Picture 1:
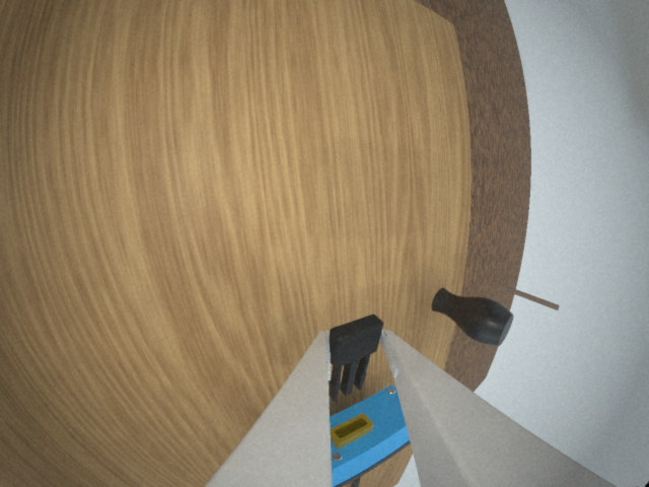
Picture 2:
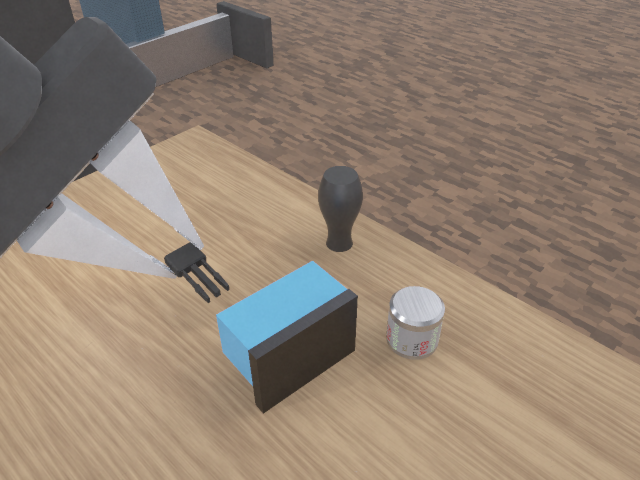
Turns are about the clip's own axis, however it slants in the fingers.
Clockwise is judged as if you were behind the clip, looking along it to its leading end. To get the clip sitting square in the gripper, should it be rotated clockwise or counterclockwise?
clockwise

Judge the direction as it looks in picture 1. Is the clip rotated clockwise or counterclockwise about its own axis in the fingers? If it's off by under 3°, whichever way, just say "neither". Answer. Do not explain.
counterclockwise

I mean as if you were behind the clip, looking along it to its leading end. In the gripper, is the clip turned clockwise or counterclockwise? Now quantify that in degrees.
27.7° counterclockwise

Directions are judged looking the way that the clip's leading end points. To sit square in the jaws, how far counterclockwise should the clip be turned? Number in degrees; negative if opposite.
-27.7
